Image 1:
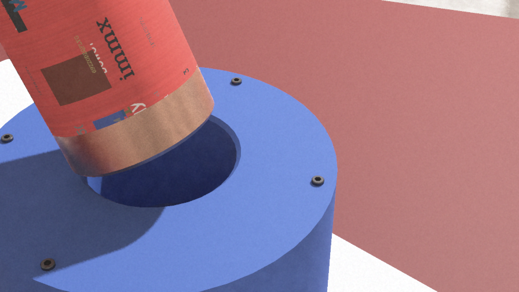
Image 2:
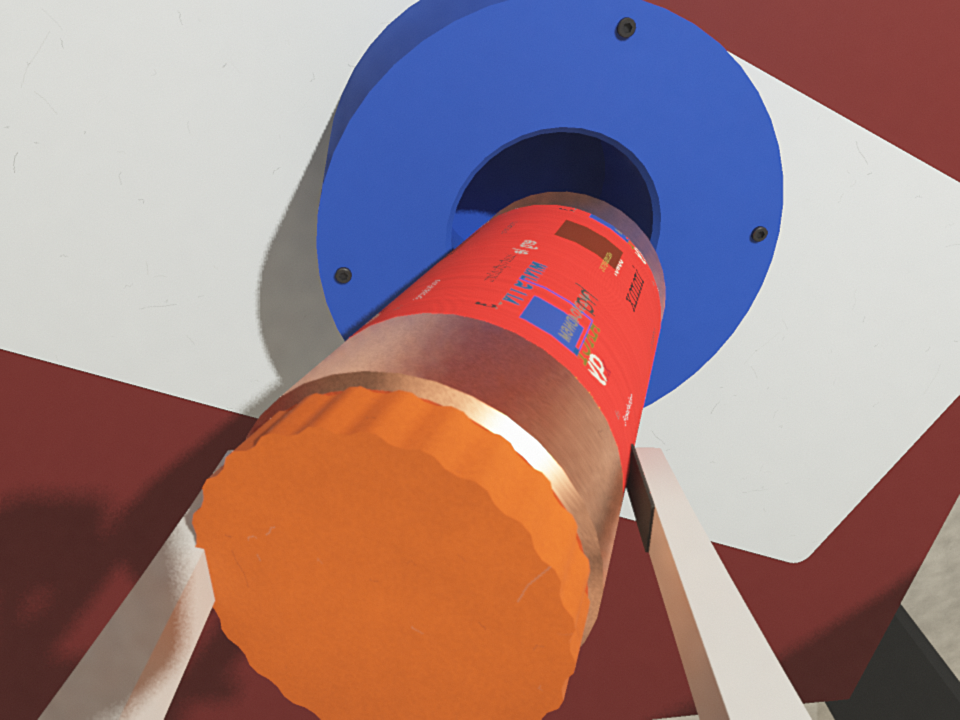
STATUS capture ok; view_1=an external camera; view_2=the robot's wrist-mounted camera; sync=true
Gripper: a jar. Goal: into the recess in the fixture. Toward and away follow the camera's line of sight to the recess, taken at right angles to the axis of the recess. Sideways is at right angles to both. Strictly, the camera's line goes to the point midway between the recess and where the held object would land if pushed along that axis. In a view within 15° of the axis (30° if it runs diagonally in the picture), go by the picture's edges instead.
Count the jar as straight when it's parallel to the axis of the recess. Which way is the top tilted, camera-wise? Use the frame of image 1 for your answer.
Away from the camera.

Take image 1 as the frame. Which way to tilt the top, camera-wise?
Toward the camera.

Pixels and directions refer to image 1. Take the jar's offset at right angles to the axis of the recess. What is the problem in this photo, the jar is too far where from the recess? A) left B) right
A

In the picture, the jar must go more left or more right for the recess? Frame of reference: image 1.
More right

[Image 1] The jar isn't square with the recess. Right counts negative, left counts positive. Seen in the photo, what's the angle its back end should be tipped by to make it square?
-19°

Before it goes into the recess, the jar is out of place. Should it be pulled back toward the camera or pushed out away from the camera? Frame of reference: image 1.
Pushed out

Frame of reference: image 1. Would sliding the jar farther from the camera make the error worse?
No
